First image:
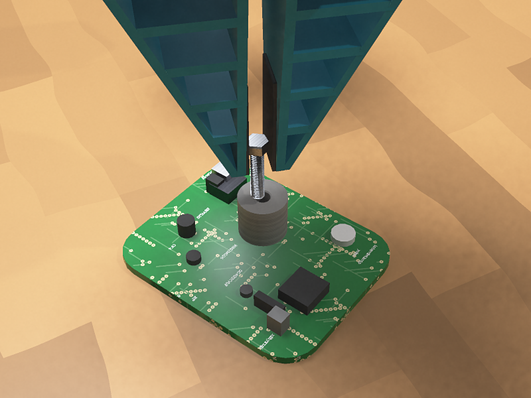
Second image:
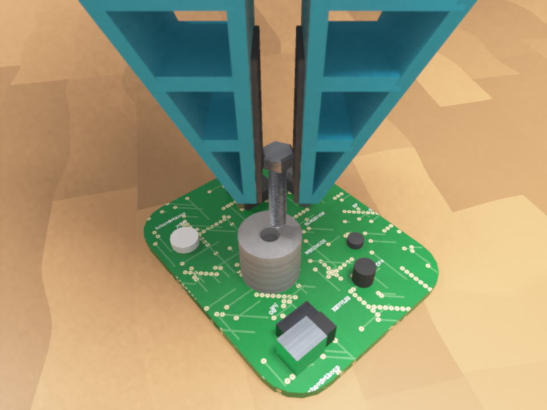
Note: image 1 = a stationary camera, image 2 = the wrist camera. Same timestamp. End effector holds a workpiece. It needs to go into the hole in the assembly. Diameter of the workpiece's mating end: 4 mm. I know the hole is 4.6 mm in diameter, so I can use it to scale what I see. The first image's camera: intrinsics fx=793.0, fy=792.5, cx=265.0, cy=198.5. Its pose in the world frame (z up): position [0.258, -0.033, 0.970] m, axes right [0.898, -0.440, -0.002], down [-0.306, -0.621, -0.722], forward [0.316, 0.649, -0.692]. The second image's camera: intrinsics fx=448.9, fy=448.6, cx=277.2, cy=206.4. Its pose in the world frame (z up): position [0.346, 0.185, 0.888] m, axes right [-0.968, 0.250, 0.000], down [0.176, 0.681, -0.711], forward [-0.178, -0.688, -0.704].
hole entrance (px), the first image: (262, 196)
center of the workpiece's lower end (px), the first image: (257, 195)
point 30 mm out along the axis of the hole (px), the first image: (262, 114)
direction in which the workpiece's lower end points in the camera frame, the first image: [0.00, 0.72, 0.69]
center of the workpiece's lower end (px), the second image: (277, 221)
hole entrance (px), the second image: (269, 233)
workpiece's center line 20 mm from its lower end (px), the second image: (277, 152)
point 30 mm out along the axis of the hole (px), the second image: (267, 123)
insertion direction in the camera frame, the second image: [0.00, 0.71, 0.70]
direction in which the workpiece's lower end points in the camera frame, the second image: [0.00, 0.71, 0.70]
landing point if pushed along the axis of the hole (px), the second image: (277, 228)
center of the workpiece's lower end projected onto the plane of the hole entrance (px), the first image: (257, 200)
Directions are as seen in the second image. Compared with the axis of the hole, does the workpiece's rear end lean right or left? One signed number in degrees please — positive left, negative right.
0.0
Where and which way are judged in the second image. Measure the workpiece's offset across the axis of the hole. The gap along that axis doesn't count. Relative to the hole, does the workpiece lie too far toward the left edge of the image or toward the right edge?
It lies too far toward the right edge.
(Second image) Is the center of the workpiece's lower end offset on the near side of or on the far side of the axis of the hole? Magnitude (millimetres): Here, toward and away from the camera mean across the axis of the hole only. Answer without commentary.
far side, 2 mm
